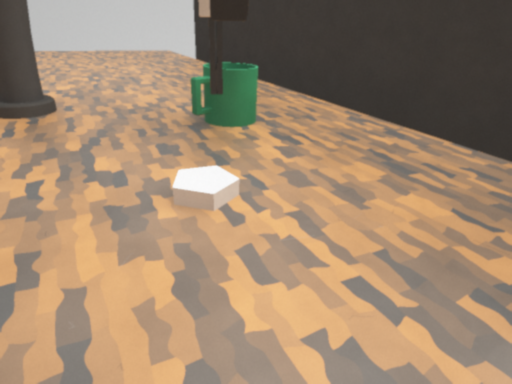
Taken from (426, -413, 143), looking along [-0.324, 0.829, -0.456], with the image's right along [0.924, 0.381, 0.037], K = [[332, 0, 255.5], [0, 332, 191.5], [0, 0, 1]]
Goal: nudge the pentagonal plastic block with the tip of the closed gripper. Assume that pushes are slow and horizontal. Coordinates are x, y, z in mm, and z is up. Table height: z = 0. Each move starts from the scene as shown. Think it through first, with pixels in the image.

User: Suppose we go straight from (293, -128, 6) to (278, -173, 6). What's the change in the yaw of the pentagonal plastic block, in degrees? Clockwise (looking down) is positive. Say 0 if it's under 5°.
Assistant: Center of mass: (204, 186)
Path: (236, 170) to (201, 184)
Looking along the push, its line passes 8 mm right of the center of mass.
Pushing on the right turns it counterclockwise.
Answer: -27

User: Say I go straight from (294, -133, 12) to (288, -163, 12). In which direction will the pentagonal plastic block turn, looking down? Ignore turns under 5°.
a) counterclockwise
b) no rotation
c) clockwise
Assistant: Center of mass: (204, 186)
Path: (236, 167) to (216, 177)
The line of the push goes through the center of mass.
That leaves almost no lever to turn it.
Answer: b

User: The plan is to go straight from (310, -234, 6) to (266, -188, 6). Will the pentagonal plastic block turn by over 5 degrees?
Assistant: Center of mass: (204, 186)
Path: (196, 224) to (181, 188)
Looking along the push, its line passes 20 mm left of the center of mass.
Pushing on the left turns it clockwise.
Answer: Yes.

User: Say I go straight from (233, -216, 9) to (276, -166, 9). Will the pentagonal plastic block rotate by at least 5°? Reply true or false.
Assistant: Center of mass: (204, 186)
Path: (130, 191) to (203, 179)
Looking along the push, its line passes 15 mm left of the center of mass.
Pushing on the left turns it clockwise.
Answer: true

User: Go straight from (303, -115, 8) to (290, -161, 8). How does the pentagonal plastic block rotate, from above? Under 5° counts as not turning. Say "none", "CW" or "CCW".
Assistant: Center of mass: (204, 186)
Path: (251, 166) to (219, 180)
The line of the push goes through the center of mass.
That leaves almost no lever to turn it.
Answer: none

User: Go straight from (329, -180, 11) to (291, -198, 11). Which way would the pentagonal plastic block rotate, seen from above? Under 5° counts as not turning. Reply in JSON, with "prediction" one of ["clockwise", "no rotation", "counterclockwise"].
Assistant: Center of mass: (204, 186)
Path: (249, 194) to (199, 194)
Looking along the push, its line passes 20 mm left of the center of mass.
Pushing on the left turns it clockwise.
Answer: {"prediction": "clockwise"}
